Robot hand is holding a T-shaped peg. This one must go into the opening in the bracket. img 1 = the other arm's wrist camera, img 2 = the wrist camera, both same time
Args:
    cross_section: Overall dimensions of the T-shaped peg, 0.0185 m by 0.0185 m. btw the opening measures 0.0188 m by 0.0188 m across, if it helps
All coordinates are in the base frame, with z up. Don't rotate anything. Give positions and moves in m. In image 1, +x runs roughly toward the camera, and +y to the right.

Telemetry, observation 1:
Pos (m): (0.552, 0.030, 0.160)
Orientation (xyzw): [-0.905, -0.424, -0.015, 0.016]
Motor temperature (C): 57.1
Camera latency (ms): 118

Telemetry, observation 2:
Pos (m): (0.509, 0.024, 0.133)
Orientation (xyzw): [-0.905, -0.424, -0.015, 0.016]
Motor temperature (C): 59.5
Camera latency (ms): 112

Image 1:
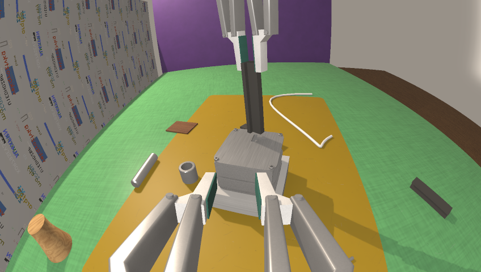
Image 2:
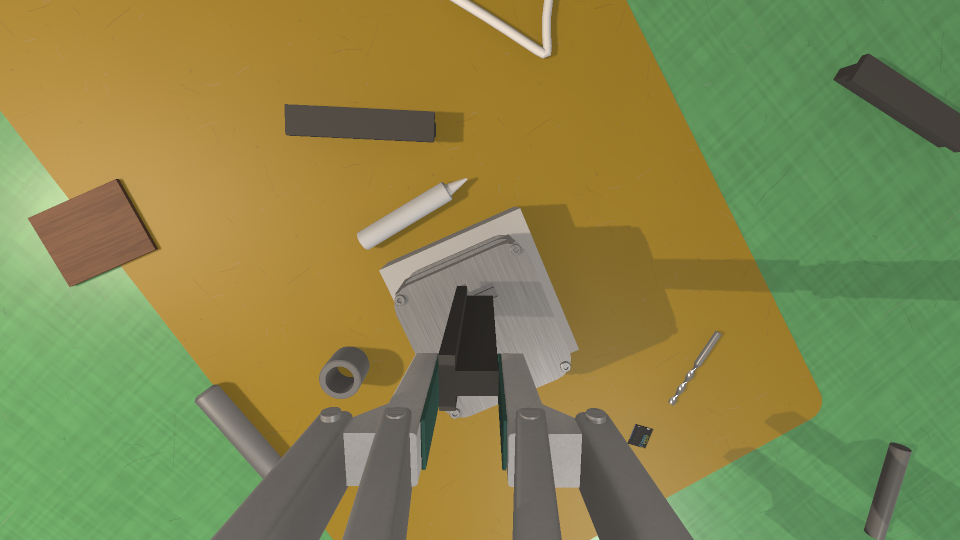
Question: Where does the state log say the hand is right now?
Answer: (0.509, 0.024, 0.133)
